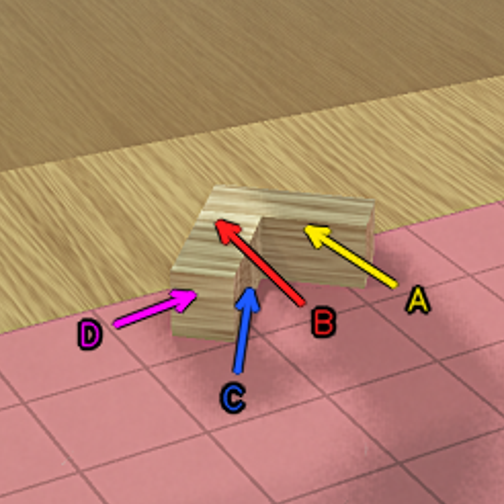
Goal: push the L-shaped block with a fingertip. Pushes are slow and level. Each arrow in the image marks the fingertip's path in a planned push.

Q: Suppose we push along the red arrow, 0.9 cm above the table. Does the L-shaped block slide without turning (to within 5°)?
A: No
